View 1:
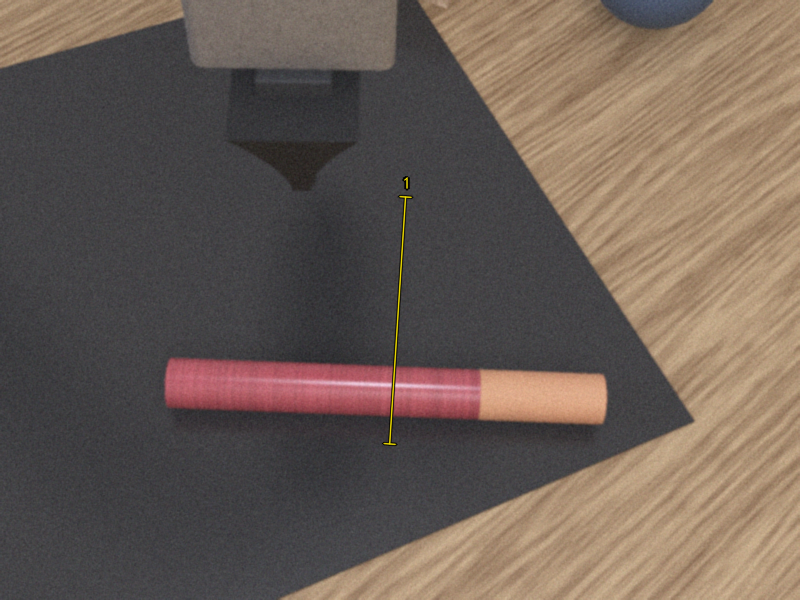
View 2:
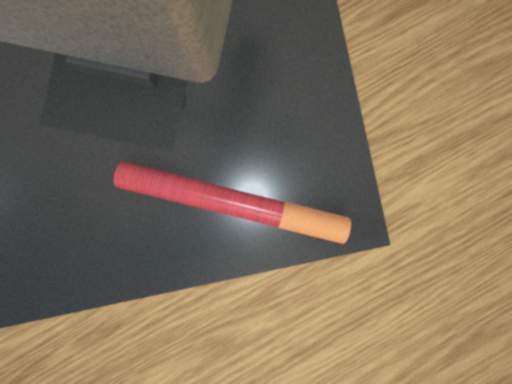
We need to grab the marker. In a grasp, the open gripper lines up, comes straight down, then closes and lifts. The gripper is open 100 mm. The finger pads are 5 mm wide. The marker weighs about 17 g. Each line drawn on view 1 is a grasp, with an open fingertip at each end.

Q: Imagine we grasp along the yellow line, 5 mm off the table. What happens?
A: It's held firmly, and lifts cleanly.
